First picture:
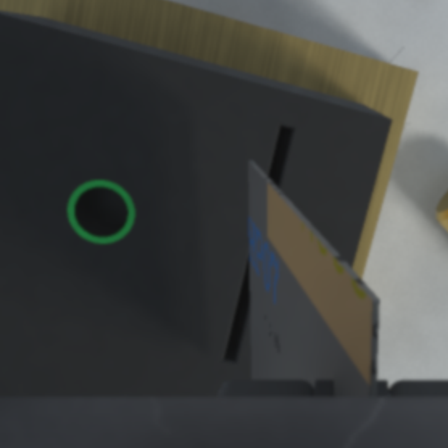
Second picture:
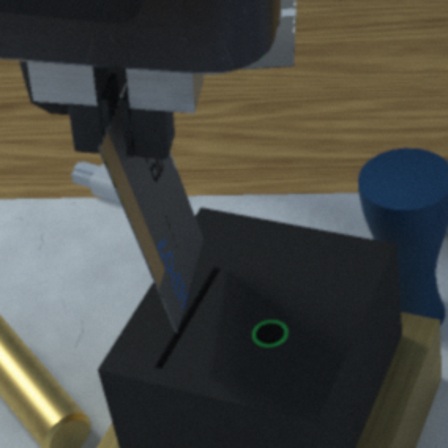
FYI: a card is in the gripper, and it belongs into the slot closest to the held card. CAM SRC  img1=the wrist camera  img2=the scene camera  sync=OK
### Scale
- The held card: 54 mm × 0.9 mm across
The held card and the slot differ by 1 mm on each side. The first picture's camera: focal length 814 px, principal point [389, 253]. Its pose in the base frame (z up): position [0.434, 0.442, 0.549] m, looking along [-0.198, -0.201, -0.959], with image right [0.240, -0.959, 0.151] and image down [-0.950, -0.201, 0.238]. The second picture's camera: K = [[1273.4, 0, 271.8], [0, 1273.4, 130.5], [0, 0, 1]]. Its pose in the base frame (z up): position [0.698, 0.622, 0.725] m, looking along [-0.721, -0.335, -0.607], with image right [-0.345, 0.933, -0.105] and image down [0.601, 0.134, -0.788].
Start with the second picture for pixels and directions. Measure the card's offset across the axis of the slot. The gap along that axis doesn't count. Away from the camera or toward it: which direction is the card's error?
Away from the camera.

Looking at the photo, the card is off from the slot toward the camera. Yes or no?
No

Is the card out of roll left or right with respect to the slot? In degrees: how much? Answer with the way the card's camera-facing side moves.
Right, 14.1°

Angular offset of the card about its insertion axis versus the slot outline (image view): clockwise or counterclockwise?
counterclockwise

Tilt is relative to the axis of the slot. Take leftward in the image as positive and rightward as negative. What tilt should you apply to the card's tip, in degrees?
8.3°

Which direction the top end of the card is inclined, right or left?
It is inclined to the left.

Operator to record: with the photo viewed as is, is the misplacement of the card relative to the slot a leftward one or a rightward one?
Rightward

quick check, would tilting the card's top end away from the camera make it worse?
yes

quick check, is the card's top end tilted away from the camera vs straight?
yes
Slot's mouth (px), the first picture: [257, 247]
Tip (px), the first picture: [252, 285]
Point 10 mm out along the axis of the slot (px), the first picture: [256, 258]
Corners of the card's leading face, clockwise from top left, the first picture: [248, 167], [252, 167], [255, 394], [251, 395]
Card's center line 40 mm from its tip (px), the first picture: [290, 360]
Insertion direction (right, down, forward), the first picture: [-0.15, -0.24, 0.96]
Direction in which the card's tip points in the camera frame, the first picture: [-0.31, -0.28, 0.91]
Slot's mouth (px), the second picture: [189, 315]
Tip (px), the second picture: [190, 283]
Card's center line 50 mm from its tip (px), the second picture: [149, 183]
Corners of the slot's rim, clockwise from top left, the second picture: [214, 266], [220, 268], [161, 368], [155, 366]
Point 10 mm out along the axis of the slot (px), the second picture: [185, 297]
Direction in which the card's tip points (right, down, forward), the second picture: [0.26, 0.80, 0.53]
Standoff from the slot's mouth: 12.1 mm
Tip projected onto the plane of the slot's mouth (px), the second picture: [194, 305]
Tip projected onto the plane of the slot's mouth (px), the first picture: [252, 271]
